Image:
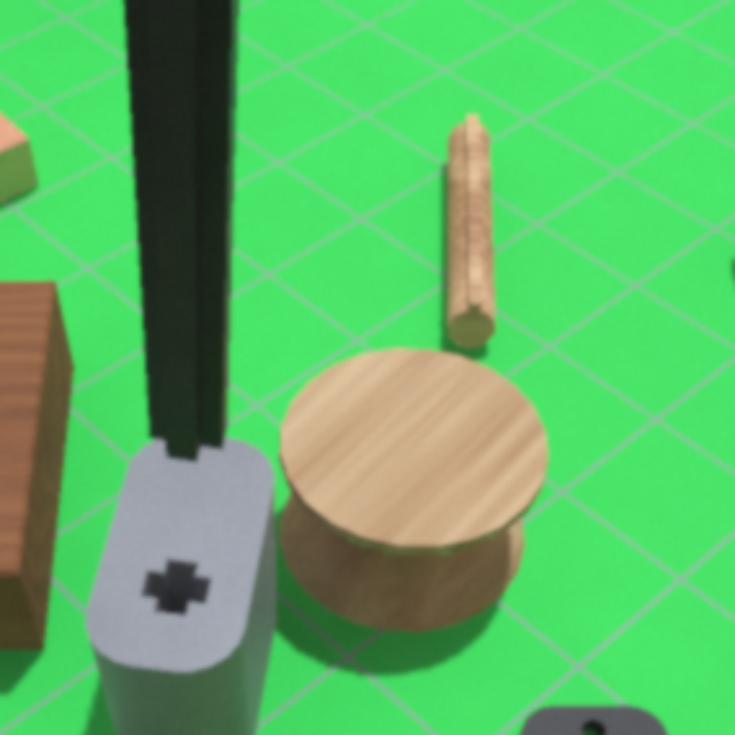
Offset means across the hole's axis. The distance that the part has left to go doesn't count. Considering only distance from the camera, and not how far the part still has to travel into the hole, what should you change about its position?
Move it farther from the camera
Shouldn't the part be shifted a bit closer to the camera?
No
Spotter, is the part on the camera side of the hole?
Yes
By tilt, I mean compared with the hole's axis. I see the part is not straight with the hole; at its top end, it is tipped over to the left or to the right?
It is tipped to the right.
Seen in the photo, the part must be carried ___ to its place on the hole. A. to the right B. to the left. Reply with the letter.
B
